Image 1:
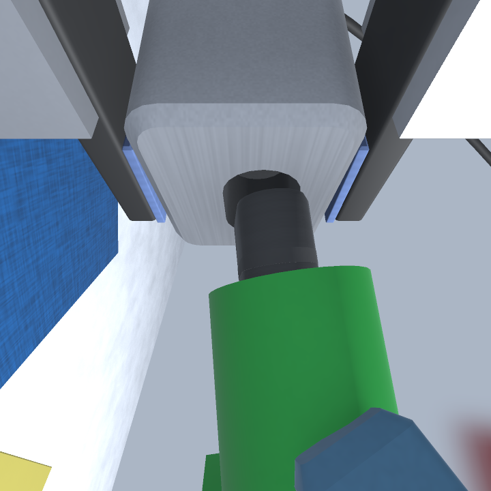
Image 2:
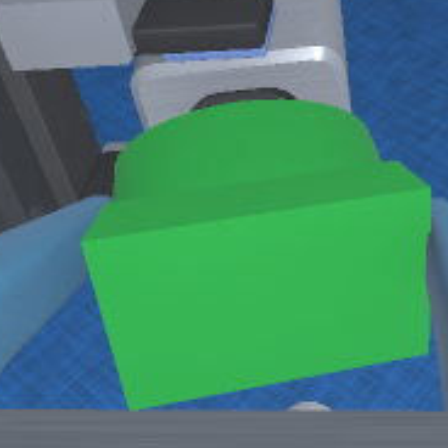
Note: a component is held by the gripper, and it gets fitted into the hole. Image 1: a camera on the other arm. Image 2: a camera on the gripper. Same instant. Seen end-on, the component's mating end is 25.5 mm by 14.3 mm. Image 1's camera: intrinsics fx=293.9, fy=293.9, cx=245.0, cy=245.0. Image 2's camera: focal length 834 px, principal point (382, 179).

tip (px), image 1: (267, 211)
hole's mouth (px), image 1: (260, 207)
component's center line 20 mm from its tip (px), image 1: (278, 304)
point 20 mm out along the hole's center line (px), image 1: (262, 294)
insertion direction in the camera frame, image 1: [0.00, -0.93, 0.38]
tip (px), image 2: (238, 118)
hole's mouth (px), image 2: (247, 116)
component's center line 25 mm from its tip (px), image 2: (249, 173)
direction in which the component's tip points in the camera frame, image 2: [-0.23, -0.55, 0.80]
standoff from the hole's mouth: 2.1 mm
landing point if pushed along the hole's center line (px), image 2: (239, 113)
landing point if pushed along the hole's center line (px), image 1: (266, 203)
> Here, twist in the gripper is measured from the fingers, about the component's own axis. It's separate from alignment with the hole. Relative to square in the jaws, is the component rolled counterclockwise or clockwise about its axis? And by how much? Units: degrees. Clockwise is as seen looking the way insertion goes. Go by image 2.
2° counterclockwise
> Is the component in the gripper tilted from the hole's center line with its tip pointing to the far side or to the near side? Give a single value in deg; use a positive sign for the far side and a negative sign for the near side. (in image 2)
8
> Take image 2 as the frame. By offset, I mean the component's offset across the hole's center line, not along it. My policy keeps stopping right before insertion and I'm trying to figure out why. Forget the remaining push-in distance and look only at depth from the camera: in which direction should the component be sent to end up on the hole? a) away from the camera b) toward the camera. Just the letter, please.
a
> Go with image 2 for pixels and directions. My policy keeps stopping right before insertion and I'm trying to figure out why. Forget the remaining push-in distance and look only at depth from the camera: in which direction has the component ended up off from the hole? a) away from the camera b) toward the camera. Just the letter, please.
b
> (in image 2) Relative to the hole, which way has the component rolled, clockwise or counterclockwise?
clockwise
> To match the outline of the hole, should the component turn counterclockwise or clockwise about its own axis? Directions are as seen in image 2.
counterclockwise
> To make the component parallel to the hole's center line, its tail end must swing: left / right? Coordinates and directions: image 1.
left
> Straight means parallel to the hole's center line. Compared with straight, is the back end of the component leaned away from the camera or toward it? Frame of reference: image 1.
Away from the camera
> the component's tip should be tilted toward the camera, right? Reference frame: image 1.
no
